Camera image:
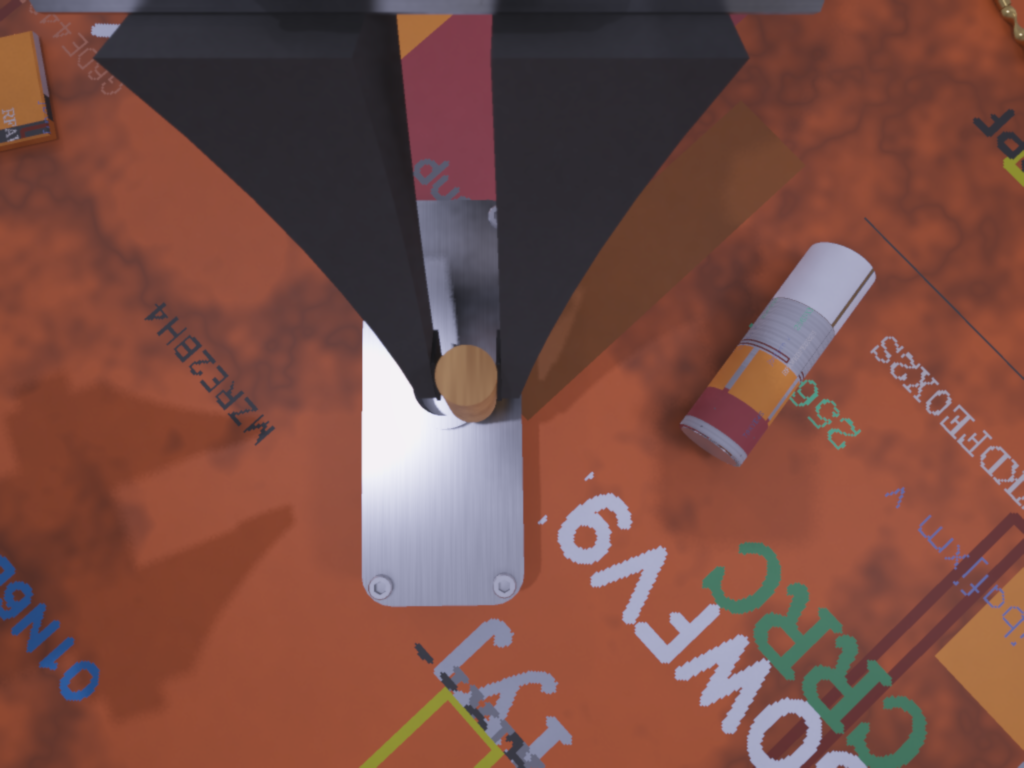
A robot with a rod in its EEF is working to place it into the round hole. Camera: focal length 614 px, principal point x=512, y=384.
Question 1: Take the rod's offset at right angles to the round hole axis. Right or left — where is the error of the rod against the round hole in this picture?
Right

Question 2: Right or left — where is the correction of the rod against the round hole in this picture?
Left

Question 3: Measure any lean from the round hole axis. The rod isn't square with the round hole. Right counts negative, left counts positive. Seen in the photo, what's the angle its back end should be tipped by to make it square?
2°

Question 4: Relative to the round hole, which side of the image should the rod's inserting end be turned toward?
Right

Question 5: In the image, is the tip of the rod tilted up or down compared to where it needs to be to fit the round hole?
down

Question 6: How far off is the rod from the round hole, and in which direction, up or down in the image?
4 mm down
